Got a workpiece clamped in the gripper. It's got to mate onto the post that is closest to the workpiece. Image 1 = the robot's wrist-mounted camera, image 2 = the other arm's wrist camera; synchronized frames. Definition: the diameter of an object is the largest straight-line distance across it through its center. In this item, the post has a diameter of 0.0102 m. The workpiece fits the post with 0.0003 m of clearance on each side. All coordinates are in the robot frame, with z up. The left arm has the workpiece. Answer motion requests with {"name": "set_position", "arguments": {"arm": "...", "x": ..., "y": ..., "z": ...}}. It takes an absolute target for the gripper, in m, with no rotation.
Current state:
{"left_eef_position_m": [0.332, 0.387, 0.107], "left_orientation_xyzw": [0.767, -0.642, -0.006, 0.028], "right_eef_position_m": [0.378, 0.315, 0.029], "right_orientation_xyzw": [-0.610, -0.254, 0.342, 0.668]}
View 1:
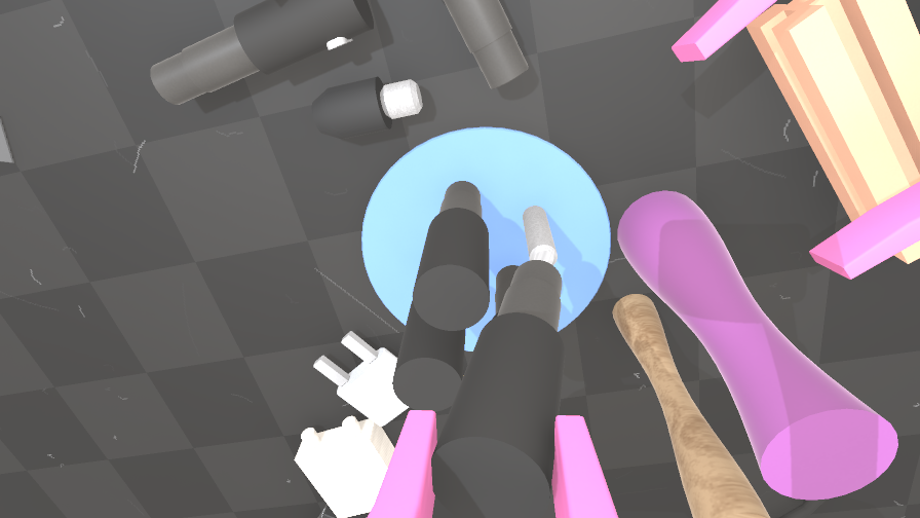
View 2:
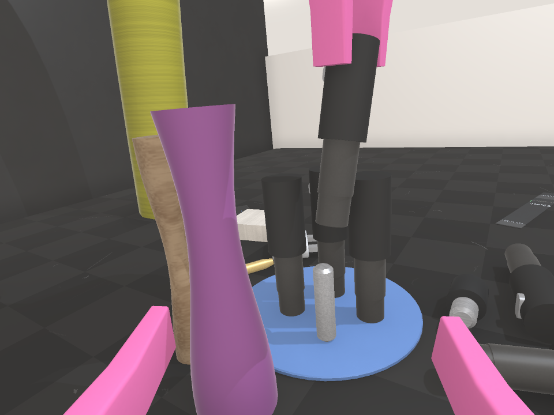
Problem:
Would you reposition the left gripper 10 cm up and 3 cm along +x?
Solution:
{"name": "set_position", "arguments": {"arm": "left", "x": 0.362, "y": 0.387, "z": 0.207}}
